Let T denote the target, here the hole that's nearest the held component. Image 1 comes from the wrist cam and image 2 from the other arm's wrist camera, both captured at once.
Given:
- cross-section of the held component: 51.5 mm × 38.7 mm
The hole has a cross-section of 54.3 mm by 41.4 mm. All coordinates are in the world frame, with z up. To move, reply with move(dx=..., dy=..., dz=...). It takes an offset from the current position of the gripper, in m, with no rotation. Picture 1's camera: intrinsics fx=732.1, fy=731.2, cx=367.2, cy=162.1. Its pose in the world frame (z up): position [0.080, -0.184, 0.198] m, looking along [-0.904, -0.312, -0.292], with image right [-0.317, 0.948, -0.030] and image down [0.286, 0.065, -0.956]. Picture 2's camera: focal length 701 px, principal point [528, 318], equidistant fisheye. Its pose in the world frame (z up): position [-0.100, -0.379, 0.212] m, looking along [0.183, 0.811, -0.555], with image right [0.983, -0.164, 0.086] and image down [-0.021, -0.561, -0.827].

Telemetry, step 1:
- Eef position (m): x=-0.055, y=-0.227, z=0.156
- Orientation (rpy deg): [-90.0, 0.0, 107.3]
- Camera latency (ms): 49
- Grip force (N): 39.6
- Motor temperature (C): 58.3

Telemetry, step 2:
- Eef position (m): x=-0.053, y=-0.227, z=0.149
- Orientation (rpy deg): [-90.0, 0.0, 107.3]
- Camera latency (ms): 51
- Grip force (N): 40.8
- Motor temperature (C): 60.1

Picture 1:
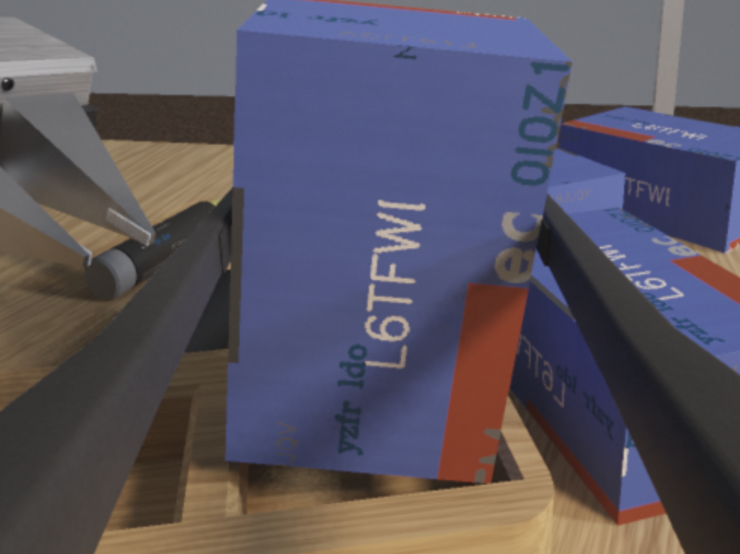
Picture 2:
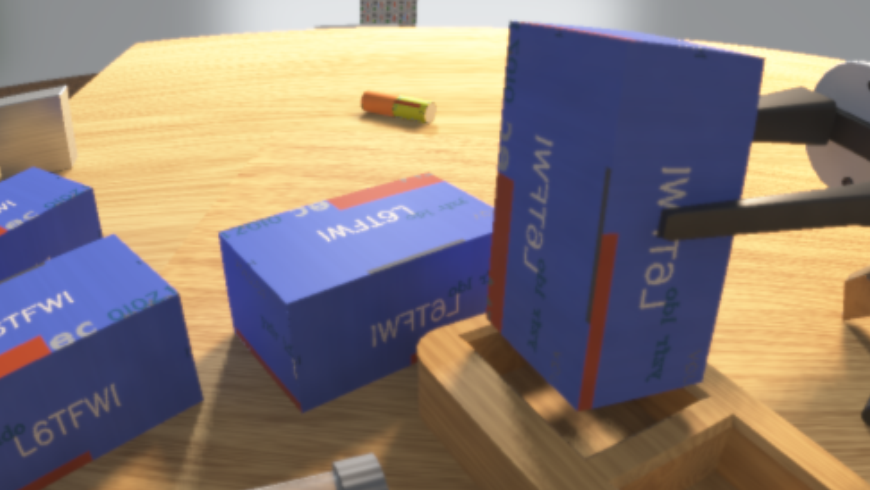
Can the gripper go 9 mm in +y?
move(dx=0.000, dy=0.009, dz=0.000)
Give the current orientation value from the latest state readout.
[-90.0, 0.0, 107.3]
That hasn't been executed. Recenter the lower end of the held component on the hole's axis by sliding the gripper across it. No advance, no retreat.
move(dx=-0.001, dy=0.000, dz=0.000)
